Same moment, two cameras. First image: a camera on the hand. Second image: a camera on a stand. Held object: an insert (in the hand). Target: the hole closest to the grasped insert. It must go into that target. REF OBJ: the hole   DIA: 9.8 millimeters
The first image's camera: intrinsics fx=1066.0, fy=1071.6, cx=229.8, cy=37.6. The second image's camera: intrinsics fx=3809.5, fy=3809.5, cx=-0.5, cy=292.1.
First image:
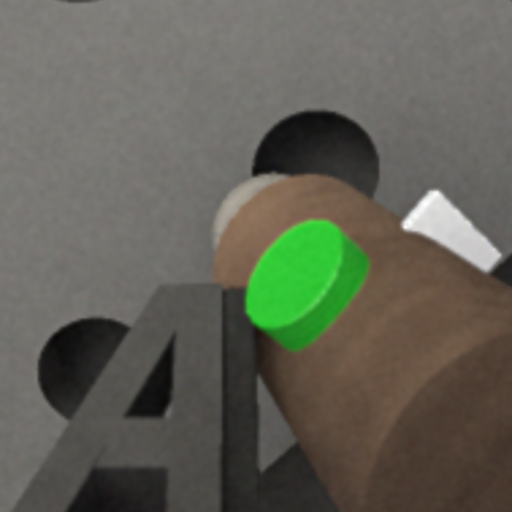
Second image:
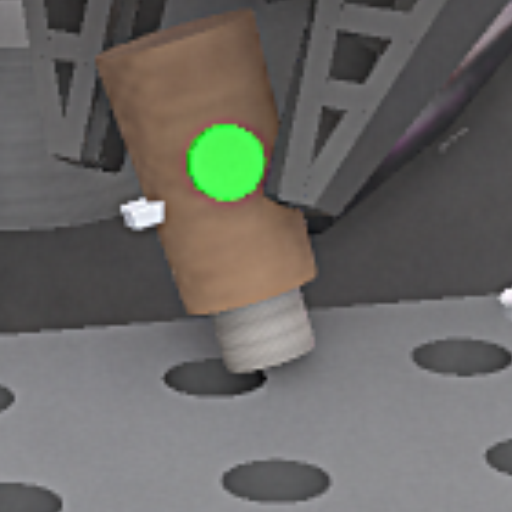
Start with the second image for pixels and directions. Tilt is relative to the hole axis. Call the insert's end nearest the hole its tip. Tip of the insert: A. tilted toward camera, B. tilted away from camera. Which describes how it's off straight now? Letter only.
A
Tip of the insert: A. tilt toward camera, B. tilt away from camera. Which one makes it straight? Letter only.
B
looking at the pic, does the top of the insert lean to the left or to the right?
left
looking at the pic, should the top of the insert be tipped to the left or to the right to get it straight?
right
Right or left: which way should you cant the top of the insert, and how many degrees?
Right, 17 degrees
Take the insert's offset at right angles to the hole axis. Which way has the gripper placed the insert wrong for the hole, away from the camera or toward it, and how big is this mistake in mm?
Away from the camera, 1.2 mm.
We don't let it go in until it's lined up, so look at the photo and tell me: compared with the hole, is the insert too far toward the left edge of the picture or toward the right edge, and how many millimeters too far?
Toward the right edge, 5.4 mm
